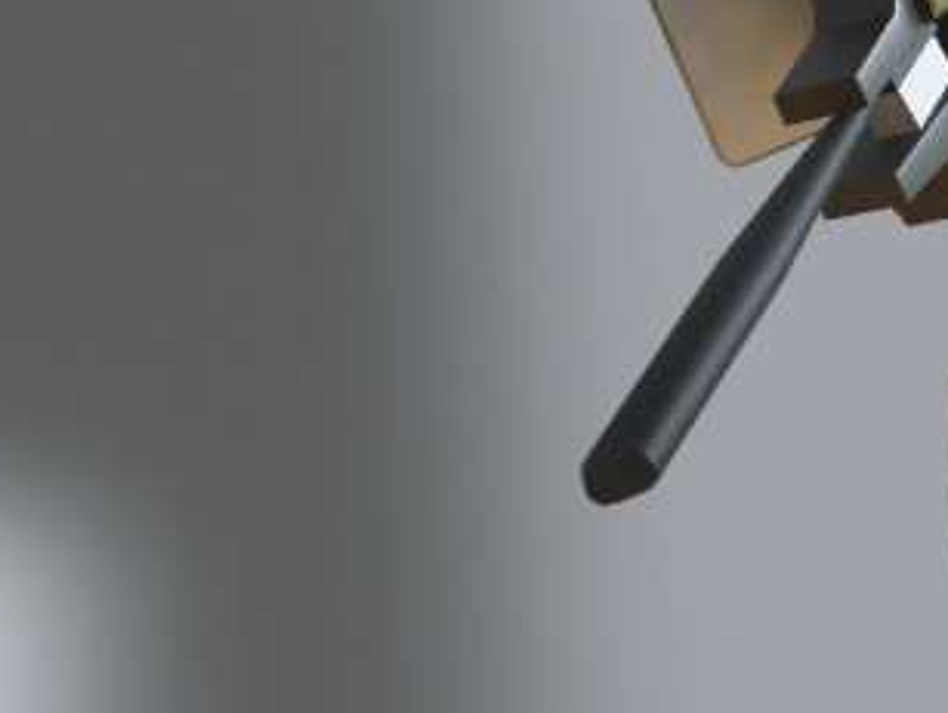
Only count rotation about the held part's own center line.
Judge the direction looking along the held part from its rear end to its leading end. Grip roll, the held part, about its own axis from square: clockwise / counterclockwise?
Clockwise

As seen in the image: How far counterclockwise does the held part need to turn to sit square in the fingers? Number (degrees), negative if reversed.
-7

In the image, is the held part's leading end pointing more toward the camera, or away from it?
Toward

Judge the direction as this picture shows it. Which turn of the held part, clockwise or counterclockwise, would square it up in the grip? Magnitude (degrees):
Clockwise, 7°

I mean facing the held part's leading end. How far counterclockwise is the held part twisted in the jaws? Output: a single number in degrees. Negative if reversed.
+7
